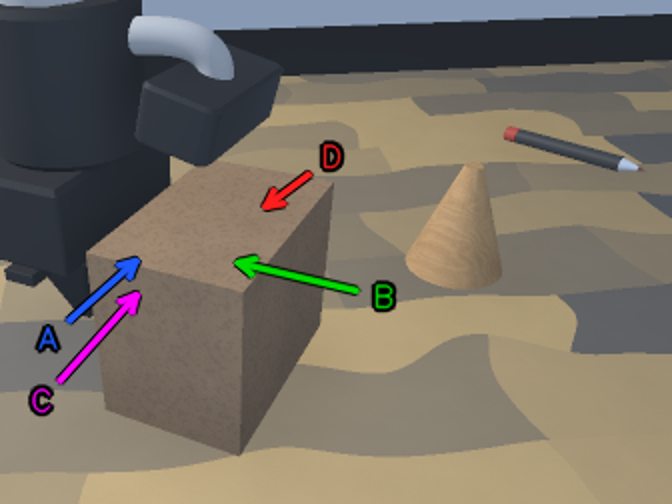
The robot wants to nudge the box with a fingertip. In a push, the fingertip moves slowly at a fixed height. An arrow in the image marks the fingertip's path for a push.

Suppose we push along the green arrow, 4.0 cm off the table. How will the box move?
It slides, and turns counterclockwise by about 20° (seen from above).
